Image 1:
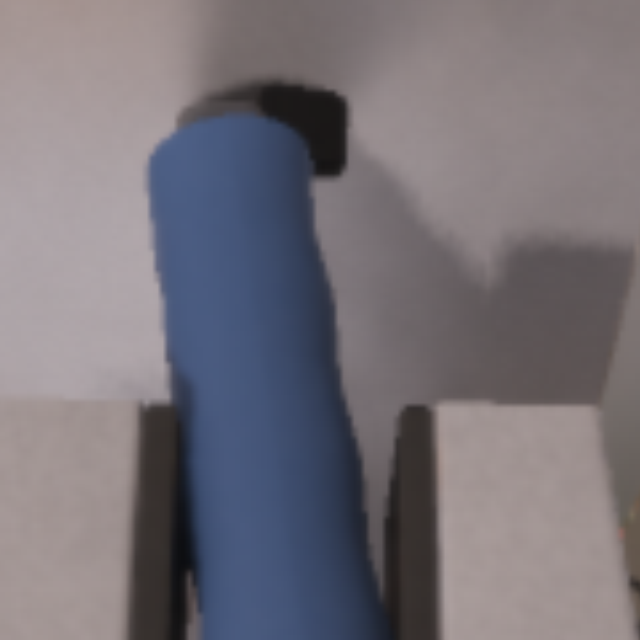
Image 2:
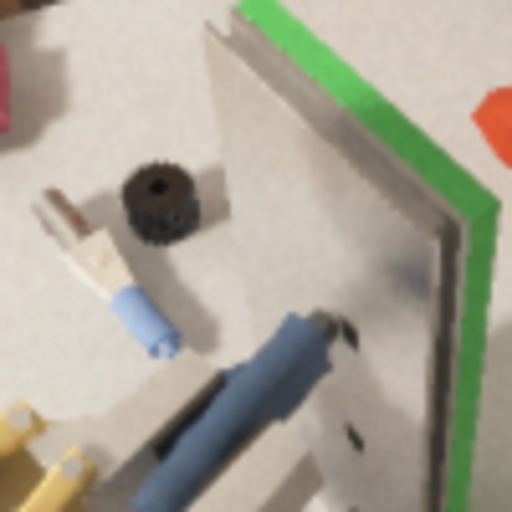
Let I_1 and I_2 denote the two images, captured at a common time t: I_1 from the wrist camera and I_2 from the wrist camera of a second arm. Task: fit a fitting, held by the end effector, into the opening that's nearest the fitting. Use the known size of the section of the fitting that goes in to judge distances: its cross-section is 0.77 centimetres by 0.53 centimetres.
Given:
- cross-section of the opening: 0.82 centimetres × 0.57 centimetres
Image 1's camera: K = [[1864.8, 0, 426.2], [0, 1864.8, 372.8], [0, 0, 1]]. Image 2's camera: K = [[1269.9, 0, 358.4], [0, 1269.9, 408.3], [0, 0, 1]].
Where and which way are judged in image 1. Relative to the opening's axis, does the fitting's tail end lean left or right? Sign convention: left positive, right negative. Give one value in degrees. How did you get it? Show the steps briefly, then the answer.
Tip at (220, 140)
30 mm back along its center line: (281, 573)
If it were straight, that would be at (125, 553)
The difference has a component of 157.2 px right
At about 18.87 px/mm, that's 157.2 / 18.87 = 8.3 mm
Its tail end leans asin(8.3 / 30) = 16° that way, so its tip points left
So: -16
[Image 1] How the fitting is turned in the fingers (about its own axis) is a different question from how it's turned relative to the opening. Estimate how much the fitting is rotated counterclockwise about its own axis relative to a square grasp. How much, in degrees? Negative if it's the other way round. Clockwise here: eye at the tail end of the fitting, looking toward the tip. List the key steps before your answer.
Across its tip, its midline runs from (177, 144) to (262, 137)
Square in the fingers, that would run from (177, 144) to (262, 137)
So it's rolled about 0°
So: 0
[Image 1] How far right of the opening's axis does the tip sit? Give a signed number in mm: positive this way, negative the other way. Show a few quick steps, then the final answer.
Tip at (220, 140), opening at (302, 133)
Gap along the axis ≈ 1.6 mm
Pushed straight in, it lands at (224, 121)
Its miss has a component of 78.1 px left
Scale that way ≈ 16.04 px/mm
Offset = 78.1 / 16.04 = 4.9 mm
So: -4.9
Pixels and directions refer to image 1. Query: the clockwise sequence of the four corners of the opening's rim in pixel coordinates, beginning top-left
(256, 80), (349, 92), (345, 182), (256, 171)
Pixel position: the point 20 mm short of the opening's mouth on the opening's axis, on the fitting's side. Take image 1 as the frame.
(252, 388)
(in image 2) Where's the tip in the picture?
(327, 321)
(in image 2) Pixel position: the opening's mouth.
(349, 333)
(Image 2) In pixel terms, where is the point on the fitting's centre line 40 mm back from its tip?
(196, 477)
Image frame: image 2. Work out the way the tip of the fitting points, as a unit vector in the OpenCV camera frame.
[0.58, -0.73, 0.35]
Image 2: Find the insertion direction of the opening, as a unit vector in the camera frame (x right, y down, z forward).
[0.78, -0.54, 0.31]
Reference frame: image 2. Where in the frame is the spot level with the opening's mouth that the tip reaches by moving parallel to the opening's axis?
(333, 317)
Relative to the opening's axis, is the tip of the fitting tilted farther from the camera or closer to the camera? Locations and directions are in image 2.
farther
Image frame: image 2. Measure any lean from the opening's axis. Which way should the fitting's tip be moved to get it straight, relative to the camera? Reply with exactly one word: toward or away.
toward
